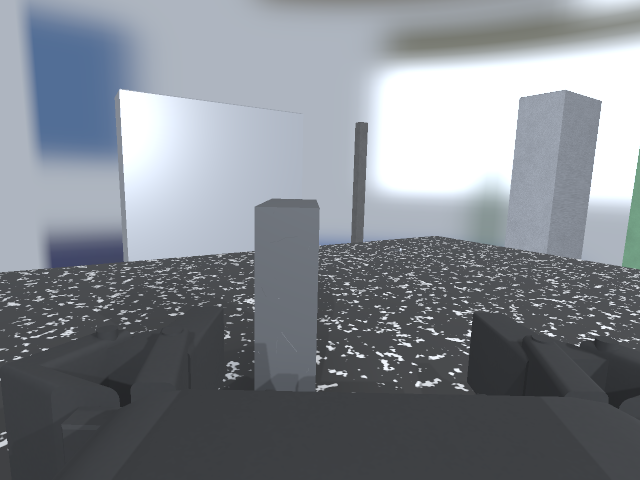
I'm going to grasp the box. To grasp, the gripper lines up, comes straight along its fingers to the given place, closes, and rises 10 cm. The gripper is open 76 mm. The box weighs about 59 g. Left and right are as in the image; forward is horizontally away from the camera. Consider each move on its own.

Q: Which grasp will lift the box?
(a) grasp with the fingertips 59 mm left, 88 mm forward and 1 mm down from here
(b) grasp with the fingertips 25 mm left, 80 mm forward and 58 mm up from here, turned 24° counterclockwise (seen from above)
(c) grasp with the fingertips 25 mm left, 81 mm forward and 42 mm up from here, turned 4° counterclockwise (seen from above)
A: (c)

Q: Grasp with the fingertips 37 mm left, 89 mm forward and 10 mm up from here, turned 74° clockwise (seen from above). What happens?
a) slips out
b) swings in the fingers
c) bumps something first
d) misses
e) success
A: a

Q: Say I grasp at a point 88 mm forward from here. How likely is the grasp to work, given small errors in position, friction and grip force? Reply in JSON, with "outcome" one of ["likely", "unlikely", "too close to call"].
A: {"outcome": "too close to call"}
